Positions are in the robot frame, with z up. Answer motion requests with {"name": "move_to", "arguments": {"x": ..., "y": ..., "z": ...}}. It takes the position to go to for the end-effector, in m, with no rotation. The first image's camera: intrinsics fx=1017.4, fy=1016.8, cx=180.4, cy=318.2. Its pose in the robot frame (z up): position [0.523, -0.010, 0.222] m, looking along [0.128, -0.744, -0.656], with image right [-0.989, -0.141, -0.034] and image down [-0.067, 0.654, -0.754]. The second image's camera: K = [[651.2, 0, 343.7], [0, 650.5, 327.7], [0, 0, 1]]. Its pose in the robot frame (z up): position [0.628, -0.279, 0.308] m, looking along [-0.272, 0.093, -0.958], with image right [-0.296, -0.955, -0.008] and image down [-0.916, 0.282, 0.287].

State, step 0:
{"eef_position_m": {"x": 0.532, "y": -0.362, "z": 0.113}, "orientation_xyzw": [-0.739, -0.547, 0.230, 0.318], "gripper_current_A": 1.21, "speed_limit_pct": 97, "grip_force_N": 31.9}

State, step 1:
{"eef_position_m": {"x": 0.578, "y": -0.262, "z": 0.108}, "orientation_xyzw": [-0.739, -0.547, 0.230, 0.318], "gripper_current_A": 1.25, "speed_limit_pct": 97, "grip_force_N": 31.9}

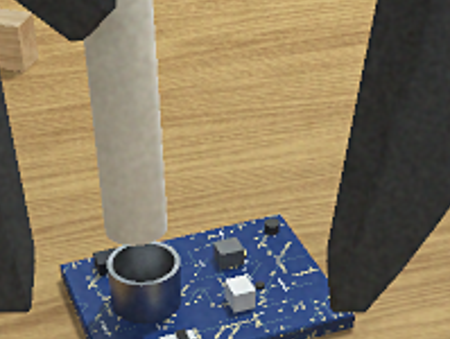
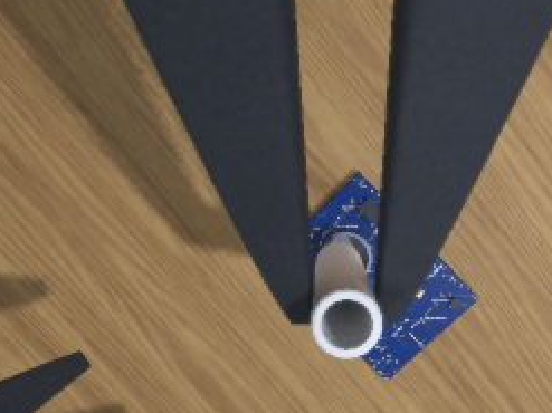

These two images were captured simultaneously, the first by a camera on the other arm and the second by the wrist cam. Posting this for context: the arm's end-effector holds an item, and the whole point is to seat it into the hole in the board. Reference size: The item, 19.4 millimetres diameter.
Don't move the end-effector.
{"name": "move_to", "arguments": {"x": 0.578, "y": -0.262, "z": 0.108}}
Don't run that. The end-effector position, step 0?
{"x": 0.532, "y": -0.362, "z": 0.113}
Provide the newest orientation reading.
[-0.739, -0.547, 0.230, 0.318]
